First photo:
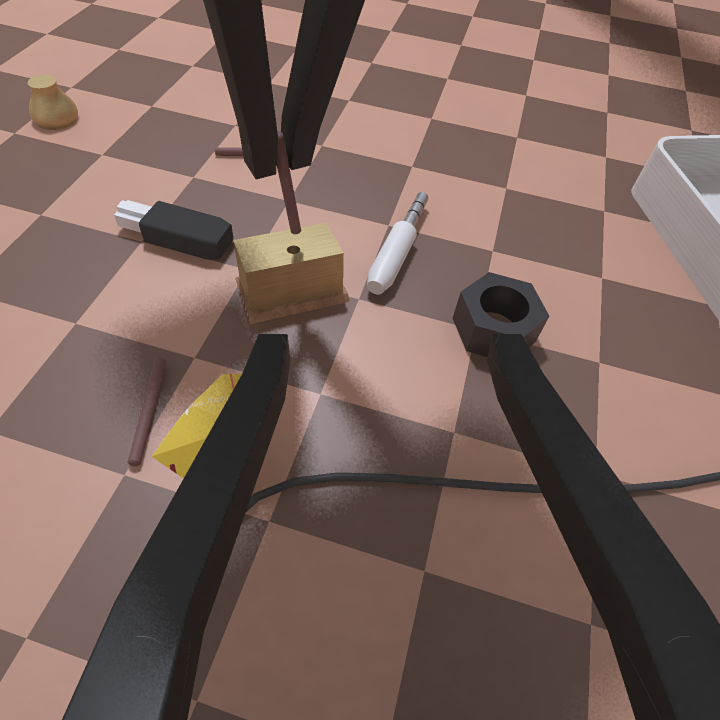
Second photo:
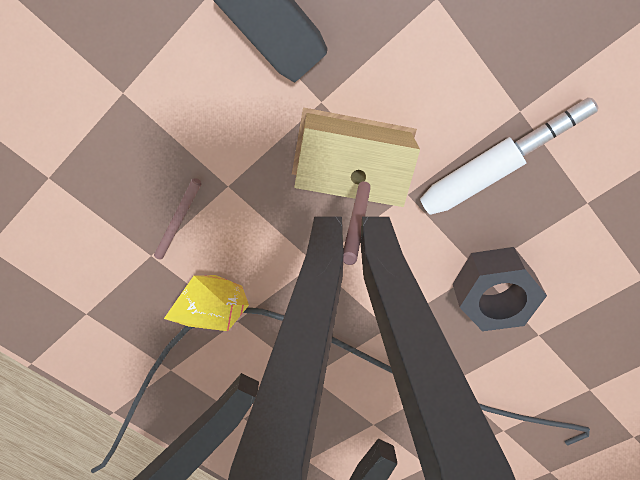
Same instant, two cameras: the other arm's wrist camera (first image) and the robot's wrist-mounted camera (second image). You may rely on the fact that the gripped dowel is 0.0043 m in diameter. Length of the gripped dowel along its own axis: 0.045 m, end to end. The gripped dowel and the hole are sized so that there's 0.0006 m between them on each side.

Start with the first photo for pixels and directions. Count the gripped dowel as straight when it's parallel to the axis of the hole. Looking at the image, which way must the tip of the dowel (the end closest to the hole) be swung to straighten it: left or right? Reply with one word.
left
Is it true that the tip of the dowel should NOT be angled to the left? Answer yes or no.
no
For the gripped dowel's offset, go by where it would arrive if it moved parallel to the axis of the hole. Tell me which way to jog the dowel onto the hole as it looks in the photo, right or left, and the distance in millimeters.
Left, 2 millimeters
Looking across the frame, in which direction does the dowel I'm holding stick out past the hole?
To the right.
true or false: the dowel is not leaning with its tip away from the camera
false
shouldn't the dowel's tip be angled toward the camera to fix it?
yes
